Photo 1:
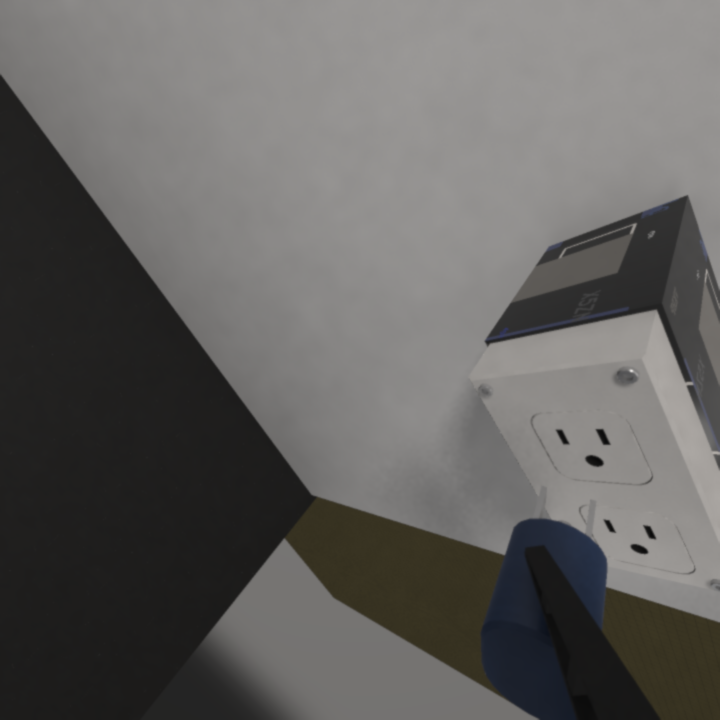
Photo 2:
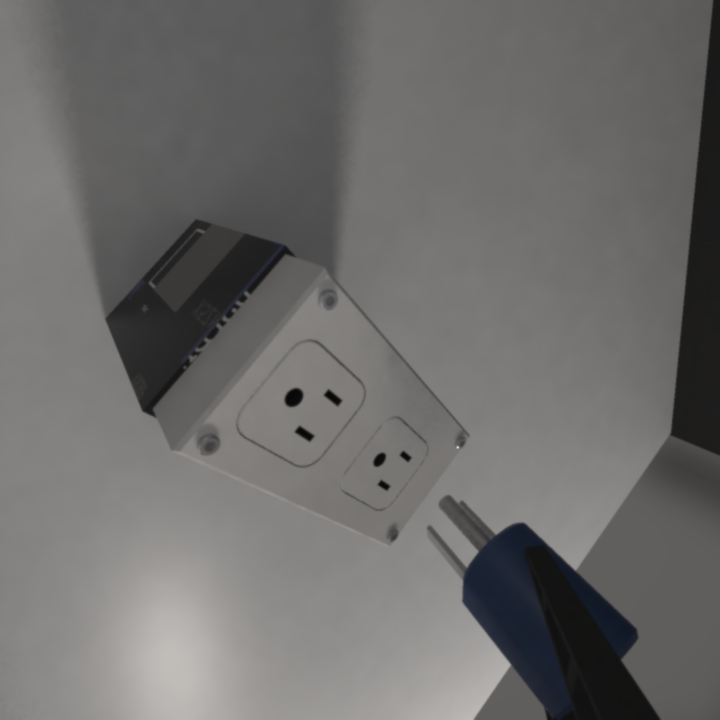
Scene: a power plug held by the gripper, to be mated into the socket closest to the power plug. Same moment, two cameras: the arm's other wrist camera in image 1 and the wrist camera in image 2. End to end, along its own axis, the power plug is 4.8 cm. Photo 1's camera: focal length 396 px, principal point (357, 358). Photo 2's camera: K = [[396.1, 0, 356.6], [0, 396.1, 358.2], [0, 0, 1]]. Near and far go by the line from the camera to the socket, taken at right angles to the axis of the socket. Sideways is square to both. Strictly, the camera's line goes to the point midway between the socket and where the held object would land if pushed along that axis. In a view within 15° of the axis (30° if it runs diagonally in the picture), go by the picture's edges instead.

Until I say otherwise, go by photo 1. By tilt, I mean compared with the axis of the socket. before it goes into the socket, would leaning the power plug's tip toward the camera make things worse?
no

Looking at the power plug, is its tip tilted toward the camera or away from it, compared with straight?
away

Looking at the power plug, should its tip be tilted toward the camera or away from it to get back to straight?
toward

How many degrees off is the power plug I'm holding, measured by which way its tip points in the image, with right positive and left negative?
-4°

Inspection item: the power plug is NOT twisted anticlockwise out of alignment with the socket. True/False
True

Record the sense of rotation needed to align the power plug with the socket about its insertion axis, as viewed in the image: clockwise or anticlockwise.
anticlockwise

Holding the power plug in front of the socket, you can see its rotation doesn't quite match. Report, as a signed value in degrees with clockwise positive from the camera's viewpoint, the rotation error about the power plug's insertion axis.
+23 degrees

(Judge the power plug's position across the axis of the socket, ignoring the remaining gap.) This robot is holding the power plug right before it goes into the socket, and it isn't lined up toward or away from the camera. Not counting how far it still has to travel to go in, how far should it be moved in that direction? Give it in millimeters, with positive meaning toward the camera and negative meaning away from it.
+1.1 mm

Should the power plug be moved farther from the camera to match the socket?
No

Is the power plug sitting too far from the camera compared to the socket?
Yes
